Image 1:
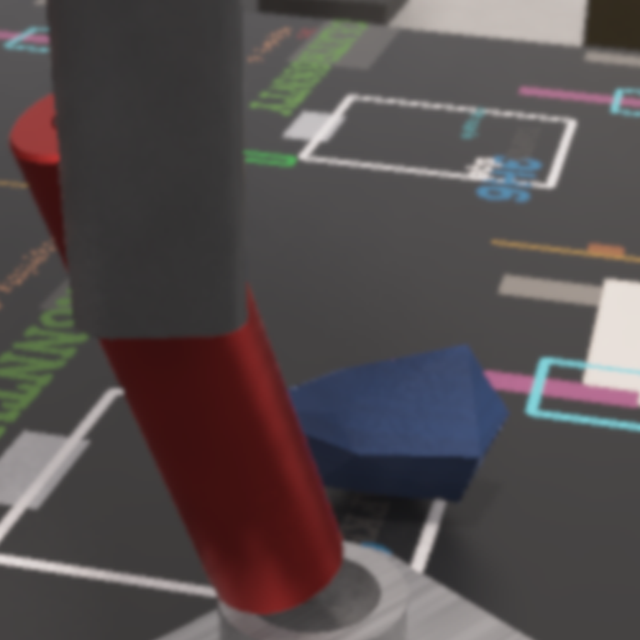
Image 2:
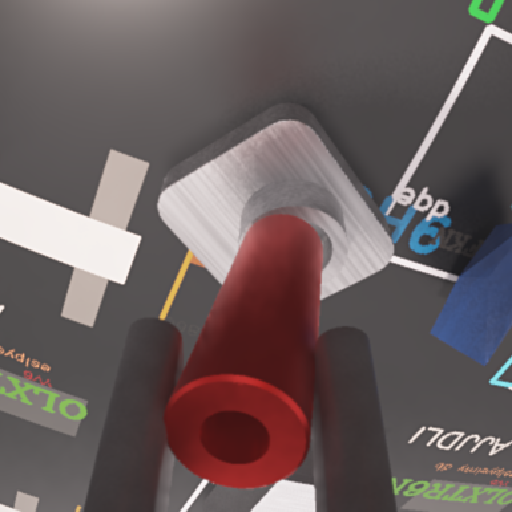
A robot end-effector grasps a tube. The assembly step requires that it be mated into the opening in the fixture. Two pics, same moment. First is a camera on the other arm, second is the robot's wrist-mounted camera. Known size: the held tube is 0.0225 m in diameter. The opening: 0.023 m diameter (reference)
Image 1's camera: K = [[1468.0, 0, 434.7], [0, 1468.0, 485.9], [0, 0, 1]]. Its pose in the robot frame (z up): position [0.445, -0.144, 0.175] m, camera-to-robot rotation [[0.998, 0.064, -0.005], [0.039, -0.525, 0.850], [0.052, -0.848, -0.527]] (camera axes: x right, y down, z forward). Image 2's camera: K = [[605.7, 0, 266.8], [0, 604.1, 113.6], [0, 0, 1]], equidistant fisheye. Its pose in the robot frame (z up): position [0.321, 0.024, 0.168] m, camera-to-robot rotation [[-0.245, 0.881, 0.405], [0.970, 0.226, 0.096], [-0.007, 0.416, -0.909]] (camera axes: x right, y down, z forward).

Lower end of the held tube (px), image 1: (277, 563)
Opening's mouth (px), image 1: (313, 591)
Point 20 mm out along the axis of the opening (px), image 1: (314, 491)
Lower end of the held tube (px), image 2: (282, 252)
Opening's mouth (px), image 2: (293, 251)
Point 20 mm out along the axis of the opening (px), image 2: (295, 297)
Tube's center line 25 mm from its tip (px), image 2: (273, 289)
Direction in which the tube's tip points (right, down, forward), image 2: [0.11, -0.12, 0.99]
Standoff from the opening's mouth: 0.0088 m
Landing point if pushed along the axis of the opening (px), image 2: (281, 234)
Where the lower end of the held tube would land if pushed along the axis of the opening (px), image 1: (278, 606)
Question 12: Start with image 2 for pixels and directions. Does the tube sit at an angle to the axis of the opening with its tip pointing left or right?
Right
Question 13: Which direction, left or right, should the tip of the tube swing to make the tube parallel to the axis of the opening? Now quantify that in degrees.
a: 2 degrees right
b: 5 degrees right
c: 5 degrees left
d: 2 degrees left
c
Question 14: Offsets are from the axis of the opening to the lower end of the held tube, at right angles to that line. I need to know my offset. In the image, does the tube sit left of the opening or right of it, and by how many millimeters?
Left of it, 3.2 mm
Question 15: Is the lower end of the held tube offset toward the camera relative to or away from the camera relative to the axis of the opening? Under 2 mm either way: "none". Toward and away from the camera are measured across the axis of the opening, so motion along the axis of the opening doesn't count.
Toward
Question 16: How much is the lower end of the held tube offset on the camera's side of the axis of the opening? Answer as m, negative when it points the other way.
0.0066
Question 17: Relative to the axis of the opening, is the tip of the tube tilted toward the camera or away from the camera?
Away
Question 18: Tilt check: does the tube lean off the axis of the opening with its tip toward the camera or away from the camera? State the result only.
Away
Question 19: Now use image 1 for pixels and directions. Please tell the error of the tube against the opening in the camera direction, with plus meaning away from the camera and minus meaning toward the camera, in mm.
-4.3 mm
